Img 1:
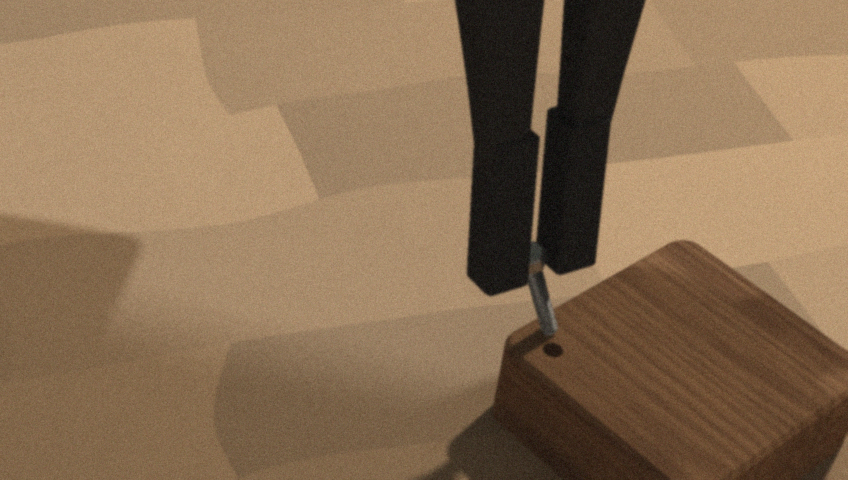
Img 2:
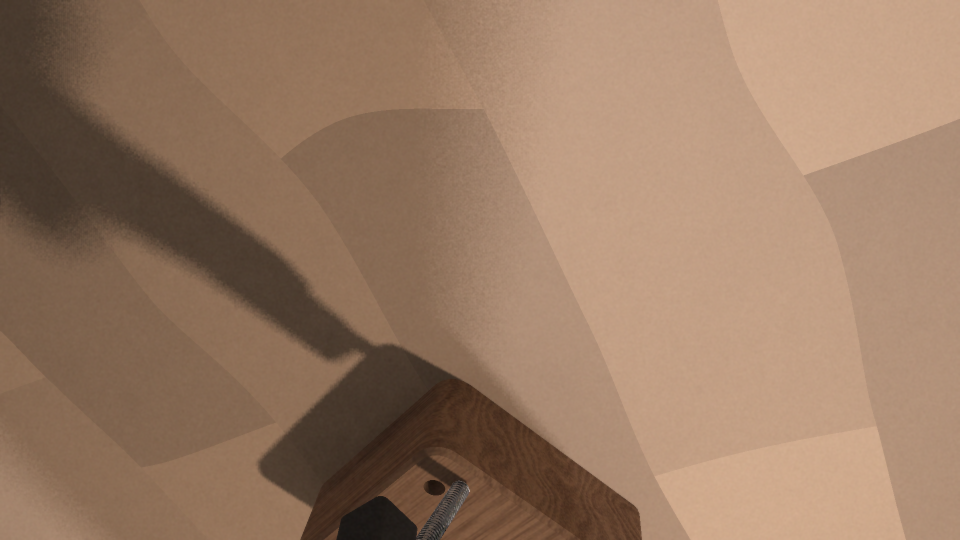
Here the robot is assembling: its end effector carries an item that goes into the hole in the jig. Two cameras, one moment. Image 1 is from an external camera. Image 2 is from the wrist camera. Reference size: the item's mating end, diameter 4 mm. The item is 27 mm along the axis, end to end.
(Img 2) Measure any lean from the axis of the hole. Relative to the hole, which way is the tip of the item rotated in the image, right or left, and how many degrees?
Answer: Right, 14 degrees

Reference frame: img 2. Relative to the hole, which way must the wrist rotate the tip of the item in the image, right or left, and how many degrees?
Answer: Left, 14 degrees

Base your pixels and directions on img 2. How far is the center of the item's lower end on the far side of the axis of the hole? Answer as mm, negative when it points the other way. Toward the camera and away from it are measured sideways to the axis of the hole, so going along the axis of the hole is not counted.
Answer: -2

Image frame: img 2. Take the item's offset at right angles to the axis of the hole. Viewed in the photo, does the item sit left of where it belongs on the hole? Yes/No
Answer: No

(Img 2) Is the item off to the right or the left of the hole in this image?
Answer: The right

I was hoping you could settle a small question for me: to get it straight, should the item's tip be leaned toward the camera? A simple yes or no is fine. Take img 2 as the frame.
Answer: Yes
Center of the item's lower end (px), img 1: (549, 328)
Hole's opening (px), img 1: (552, 349)
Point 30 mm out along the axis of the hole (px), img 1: (574, 248)
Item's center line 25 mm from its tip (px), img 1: (530, 259)
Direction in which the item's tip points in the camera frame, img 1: [0.22, 0.63, 0.74]
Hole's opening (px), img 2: (434, 487)
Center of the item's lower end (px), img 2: (460, 488)
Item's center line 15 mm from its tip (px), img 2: (434, 528)
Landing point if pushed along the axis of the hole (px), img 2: (461, 485)
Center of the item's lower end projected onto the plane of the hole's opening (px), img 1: (548, 331)

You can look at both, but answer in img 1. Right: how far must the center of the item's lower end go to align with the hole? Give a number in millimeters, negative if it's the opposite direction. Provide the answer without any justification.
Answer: 2

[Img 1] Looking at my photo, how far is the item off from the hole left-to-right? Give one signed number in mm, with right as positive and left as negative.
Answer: -2 mm
